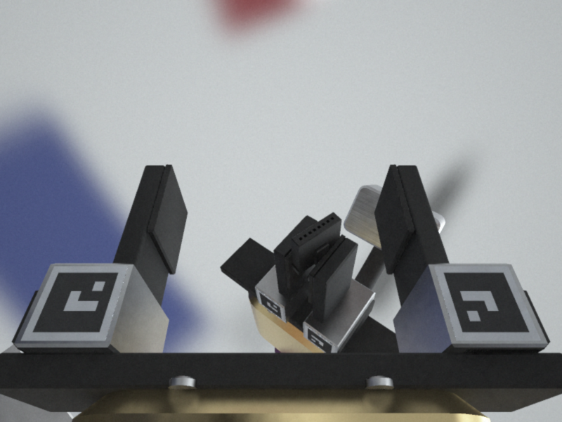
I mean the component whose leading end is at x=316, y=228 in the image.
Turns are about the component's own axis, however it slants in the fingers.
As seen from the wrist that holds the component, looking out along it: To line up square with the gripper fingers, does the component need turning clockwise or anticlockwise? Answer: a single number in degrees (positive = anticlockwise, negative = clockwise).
-15

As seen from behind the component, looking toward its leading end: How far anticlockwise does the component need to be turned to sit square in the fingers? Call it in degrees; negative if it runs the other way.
-15

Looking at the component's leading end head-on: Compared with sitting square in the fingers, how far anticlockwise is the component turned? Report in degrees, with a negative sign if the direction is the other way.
-15

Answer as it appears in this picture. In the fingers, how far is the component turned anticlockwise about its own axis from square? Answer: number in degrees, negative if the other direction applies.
-15
